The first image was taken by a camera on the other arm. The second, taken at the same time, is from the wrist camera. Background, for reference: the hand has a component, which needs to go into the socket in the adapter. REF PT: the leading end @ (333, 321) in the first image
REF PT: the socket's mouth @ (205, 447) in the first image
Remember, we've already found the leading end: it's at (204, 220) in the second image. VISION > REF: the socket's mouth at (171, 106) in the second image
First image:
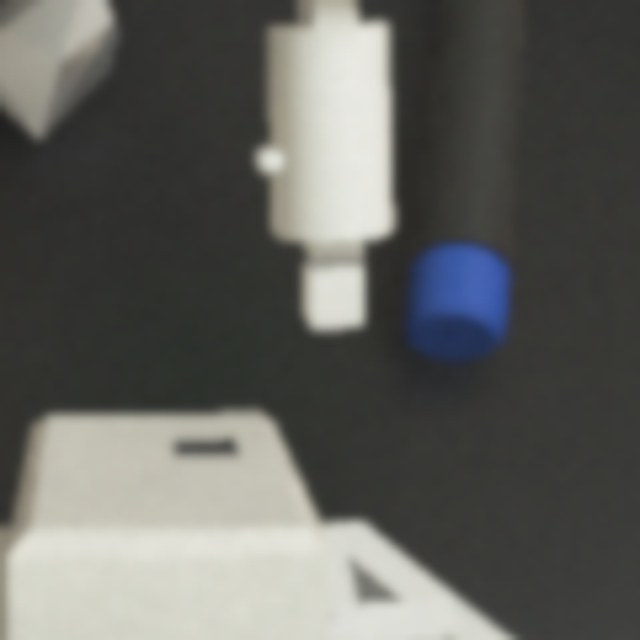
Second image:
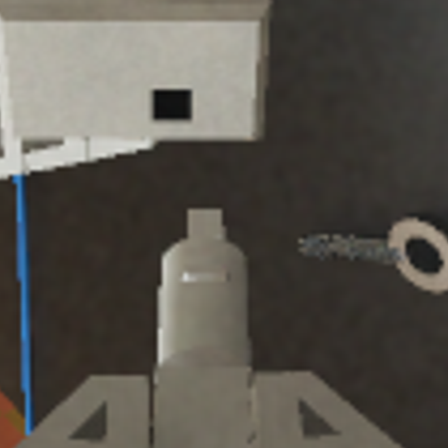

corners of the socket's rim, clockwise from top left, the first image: (173, 440), (232, 438), (238, 455), (176, 456)
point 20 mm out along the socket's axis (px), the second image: (173, 235)
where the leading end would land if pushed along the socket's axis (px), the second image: (202, 169)
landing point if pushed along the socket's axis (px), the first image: (331, 430)
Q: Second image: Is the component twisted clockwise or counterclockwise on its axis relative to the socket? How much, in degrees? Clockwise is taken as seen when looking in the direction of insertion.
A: Hard to tell from this view: probably between 11° clockwise and 18° counterclockwise. I'd look again from closer, or from another side.
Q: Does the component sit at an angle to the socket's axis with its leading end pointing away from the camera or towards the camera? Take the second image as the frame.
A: away
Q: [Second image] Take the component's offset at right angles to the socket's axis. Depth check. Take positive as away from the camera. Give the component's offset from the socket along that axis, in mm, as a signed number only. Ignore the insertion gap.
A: +9.9
